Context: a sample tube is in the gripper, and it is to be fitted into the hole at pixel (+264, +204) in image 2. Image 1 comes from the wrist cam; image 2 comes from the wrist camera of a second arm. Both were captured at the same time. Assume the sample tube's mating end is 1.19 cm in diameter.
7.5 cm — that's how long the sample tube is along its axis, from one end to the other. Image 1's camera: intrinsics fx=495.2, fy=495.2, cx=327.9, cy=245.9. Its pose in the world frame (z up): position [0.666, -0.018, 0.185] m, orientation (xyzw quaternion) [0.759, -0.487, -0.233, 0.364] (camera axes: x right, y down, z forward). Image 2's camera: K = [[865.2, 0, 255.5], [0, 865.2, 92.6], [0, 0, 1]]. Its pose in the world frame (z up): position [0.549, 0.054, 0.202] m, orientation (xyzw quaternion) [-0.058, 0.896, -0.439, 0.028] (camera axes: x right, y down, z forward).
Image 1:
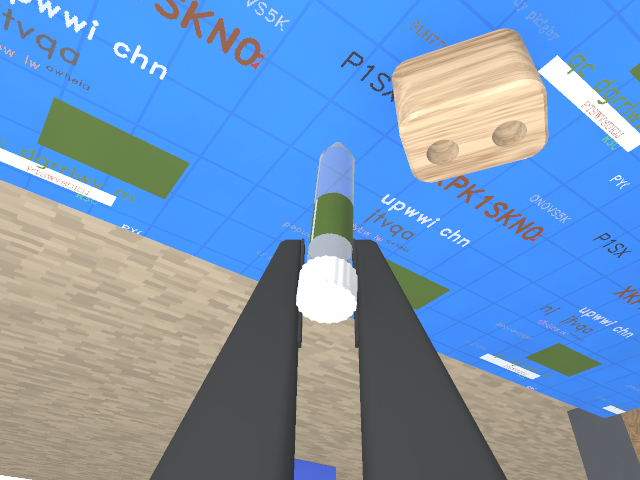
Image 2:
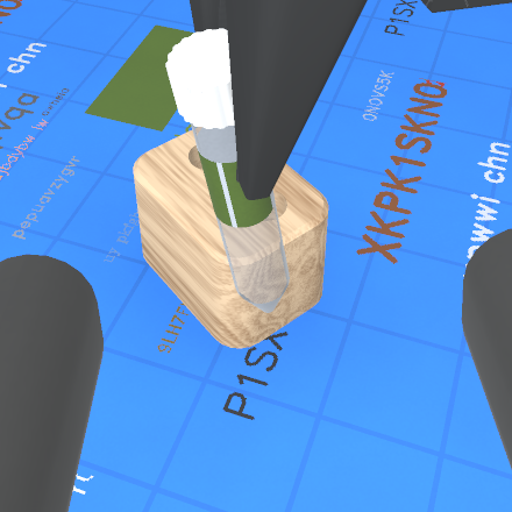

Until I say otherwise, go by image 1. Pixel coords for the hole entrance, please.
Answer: [442, 152]
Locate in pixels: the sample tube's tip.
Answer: [338, 145]
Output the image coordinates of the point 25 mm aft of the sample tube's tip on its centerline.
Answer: [335, 186]
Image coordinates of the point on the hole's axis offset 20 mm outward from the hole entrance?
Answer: [450, 188]
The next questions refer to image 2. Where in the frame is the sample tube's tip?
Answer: [268, 307]
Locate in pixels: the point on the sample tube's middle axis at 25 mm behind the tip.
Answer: [252, 239]
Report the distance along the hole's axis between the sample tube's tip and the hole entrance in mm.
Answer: 10.5 mm
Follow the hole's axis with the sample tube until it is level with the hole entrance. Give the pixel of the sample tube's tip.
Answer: [267, 336]
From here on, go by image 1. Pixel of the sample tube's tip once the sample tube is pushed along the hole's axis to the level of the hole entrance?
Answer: [337, 127]
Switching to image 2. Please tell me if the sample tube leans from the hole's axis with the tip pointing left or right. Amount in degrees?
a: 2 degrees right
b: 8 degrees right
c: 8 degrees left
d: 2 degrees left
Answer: b
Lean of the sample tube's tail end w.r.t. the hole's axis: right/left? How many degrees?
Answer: 8 degrees left
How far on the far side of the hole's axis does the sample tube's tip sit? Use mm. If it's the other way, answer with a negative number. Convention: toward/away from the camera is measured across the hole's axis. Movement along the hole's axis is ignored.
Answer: -42.6
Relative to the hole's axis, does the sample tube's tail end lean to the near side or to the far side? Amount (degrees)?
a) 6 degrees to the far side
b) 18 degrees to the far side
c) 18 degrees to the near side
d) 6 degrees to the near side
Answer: d
